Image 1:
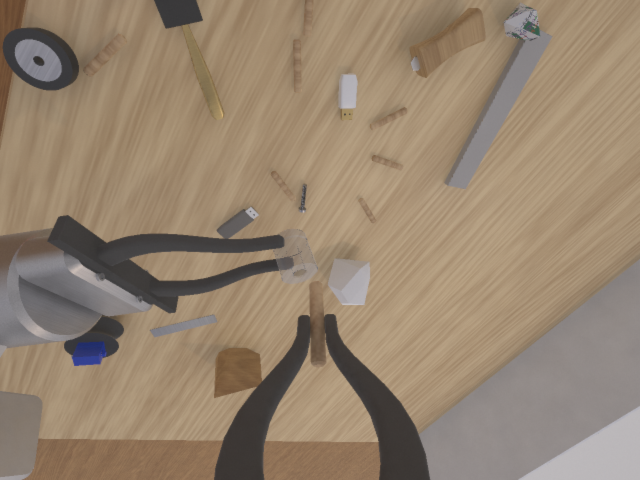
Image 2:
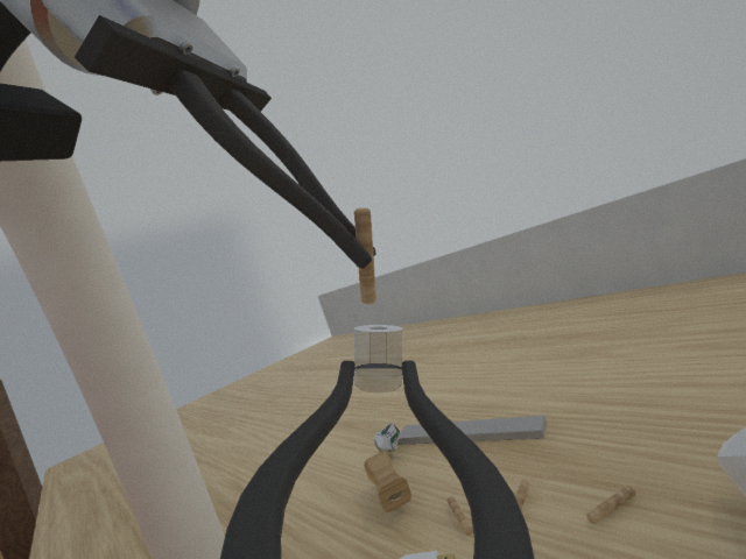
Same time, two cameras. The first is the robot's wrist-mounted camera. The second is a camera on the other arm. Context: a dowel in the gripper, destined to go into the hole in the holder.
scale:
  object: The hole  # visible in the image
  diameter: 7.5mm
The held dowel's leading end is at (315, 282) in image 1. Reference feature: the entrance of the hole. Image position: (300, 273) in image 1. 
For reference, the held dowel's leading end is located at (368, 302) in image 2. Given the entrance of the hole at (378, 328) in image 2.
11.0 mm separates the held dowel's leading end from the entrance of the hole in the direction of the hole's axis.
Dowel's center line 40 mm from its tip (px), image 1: (318, 359)
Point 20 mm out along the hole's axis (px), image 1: (310, 305)
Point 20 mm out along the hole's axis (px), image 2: (378, 283)
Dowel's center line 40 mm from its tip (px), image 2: (362, 215)
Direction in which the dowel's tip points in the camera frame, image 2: [0.06, 0.96, 0.29]
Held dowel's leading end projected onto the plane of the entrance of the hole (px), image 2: (368, 326)
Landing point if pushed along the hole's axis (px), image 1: (309, 266)

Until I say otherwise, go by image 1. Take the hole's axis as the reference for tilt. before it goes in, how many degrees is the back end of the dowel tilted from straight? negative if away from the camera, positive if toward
+3°

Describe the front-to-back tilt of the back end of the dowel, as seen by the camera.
Leaning toward the camera

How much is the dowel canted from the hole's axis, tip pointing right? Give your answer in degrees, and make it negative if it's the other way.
+16

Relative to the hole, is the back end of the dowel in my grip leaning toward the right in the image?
No

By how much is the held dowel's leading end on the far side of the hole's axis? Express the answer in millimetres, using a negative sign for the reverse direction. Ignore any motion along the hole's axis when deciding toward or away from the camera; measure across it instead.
-4.6

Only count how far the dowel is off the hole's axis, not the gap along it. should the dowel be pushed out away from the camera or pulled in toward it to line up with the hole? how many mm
pushed out away from the camera, 4.6 mm
